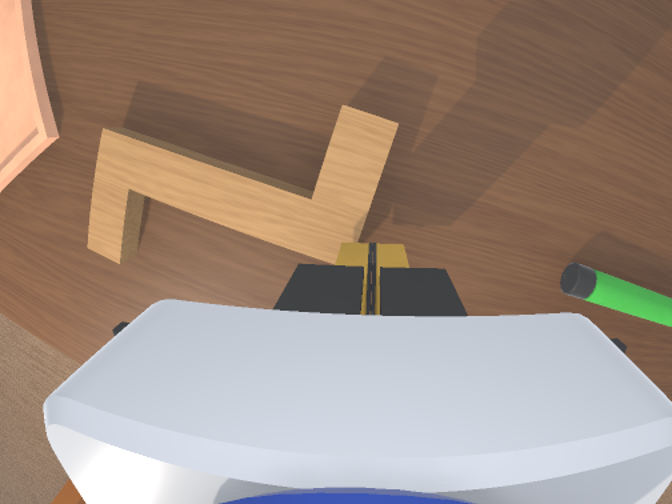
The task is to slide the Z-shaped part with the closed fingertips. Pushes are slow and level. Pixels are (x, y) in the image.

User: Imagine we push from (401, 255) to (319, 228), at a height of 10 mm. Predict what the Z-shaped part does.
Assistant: It slides along with almost no turn.
